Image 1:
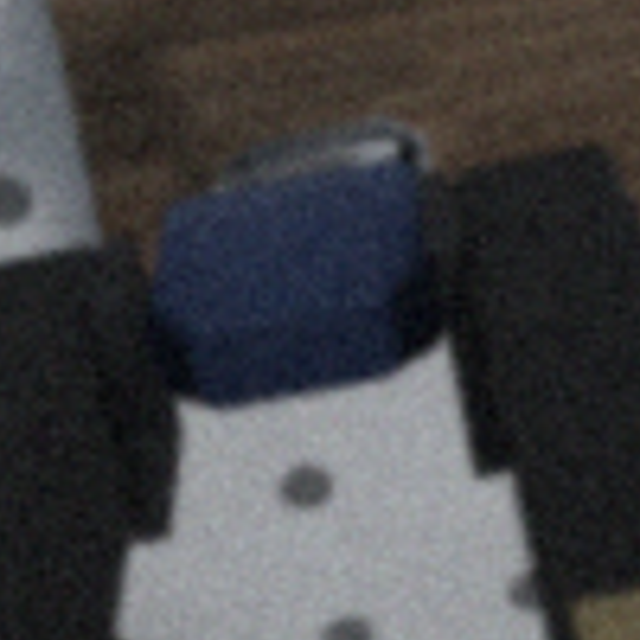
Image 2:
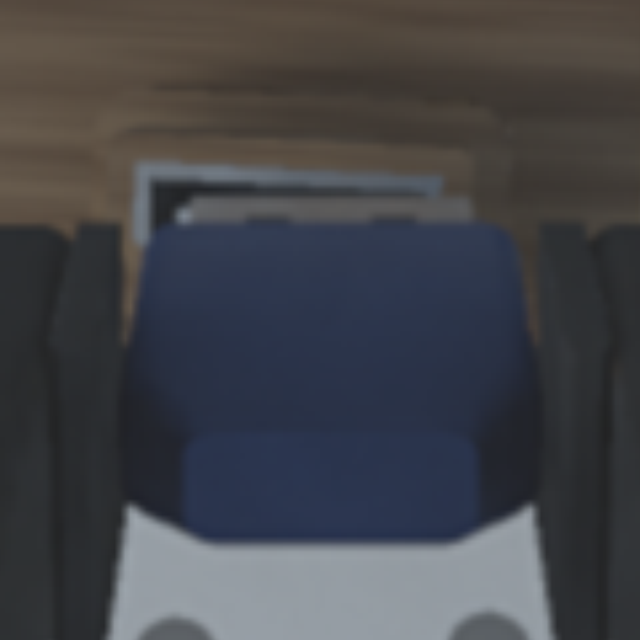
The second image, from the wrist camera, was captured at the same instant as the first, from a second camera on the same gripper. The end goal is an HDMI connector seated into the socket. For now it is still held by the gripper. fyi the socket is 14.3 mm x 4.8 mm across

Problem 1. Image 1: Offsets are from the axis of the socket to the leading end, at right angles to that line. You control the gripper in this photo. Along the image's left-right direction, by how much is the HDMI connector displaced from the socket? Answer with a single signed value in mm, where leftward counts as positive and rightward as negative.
+2.5 mm

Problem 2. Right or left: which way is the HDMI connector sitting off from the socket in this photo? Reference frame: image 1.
left

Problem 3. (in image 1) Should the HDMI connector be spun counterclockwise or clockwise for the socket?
Clockwise

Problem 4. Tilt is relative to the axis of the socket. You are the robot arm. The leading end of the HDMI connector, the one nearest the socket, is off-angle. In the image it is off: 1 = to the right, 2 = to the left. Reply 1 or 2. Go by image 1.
1

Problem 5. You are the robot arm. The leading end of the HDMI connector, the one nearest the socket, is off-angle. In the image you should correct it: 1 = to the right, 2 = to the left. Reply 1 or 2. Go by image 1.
2

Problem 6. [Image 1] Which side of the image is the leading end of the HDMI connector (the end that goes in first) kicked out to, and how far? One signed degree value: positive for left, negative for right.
-3.2°

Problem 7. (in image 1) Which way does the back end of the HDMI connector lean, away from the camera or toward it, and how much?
Toward the camera, 13.1 degrees.

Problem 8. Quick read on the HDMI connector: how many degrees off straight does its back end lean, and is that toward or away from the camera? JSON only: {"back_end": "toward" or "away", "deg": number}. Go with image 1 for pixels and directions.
{"back_end": "toward", "deg": 13.1}

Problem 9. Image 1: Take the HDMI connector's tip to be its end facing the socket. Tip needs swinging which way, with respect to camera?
Toward the camera.
